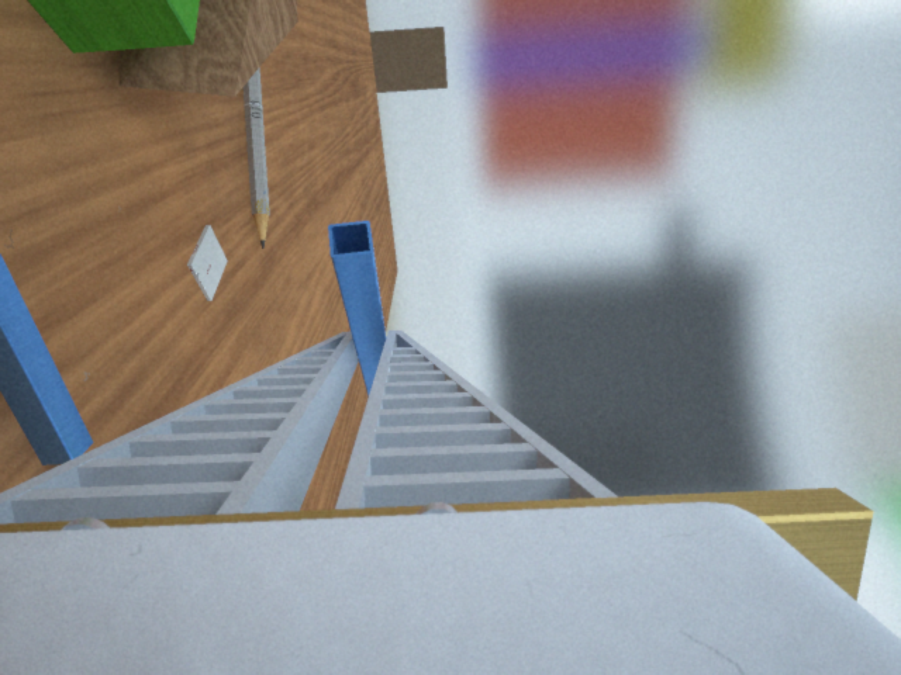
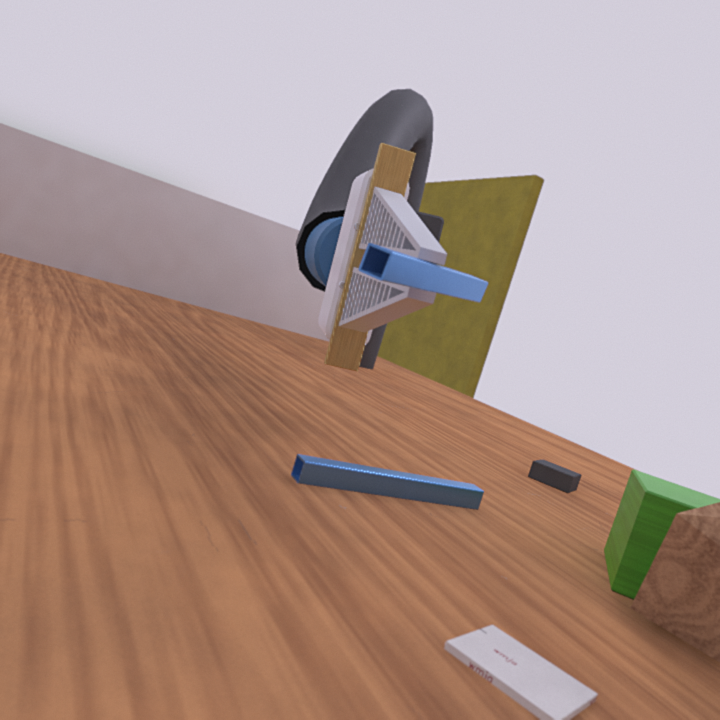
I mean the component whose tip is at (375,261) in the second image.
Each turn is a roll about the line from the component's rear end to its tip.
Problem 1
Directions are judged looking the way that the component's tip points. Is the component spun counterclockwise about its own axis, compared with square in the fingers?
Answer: yes

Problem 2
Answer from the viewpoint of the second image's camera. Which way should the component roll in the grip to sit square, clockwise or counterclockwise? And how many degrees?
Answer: counterclockwise, 7.3 degrees

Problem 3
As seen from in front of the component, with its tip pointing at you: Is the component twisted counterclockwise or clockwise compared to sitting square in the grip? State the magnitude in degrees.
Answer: clockwise, 7.3 degrees

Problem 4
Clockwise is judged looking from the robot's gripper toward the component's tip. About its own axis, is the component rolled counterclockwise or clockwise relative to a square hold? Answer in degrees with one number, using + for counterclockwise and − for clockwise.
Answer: 7.3

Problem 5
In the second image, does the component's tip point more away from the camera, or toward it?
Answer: toward
